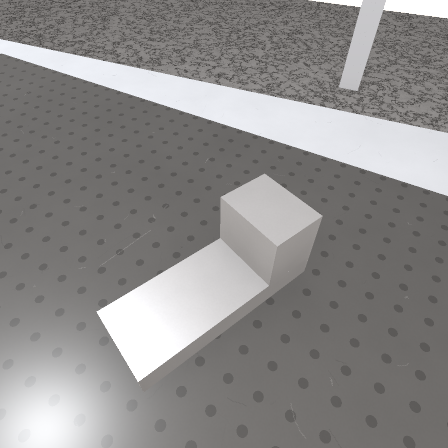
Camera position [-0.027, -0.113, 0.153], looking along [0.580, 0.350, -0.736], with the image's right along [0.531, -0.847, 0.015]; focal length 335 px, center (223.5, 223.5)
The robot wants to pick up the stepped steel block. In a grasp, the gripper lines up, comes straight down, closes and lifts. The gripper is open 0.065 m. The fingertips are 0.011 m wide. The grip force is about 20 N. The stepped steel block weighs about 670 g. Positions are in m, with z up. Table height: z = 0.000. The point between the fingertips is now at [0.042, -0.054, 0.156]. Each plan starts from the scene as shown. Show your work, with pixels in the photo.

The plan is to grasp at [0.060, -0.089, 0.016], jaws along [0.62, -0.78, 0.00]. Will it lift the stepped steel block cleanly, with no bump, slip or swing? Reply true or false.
Open fingertips: [206, 292] and [340, 280]
Their height above the table: 0.016 m
Way in: clear.
The fingers overlap it by 0.028 m from their tips.
They meet a corner or a slope.
That's too steep for friction to hold.
Answer: false

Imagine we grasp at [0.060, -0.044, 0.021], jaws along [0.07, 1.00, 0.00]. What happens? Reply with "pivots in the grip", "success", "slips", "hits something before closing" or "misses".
Open fingertips: [151, 214] and [250, 273]
Their height above the table: 0.021 m
Way in: a finger hits the stepped steel block at [264, 235].
Answer: hits something before closing
